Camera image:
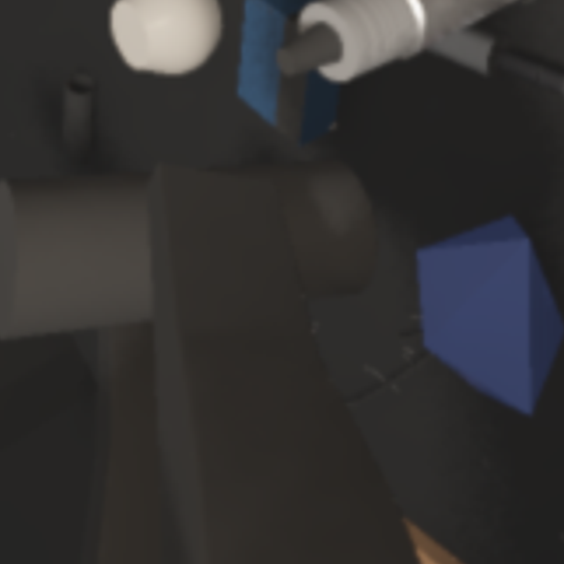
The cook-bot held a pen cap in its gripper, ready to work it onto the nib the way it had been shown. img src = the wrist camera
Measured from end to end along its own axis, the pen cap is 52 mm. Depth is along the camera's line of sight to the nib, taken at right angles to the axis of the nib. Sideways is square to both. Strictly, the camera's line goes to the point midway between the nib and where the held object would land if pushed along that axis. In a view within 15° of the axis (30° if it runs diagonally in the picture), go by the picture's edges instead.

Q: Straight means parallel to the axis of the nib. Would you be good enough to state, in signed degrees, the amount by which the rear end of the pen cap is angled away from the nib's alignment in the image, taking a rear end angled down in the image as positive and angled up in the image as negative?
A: -20°

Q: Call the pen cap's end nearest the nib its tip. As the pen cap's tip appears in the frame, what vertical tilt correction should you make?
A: Tip tilted up

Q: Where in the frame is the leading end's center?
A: (342, 224)

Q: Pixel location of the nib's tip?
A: (285, 62)

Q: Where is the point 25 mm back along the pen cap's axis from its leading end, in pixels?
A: (191, 238)

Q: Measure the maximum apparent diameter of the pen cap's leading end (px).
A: 136

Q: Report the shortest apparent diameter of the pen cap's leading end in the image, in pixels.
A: 64

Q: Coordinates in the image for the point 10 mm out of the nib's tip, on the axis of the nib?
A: (240, 83)

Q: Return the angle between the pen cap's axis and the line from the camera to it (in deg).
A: 57

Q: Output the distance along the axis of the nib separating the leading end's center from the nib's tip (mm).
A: 5

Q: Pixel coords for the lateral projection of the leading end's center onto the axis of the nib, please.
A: (264, 72)

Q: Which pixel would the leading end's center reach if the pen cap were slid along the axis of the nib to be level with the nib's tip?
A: (363, 210)
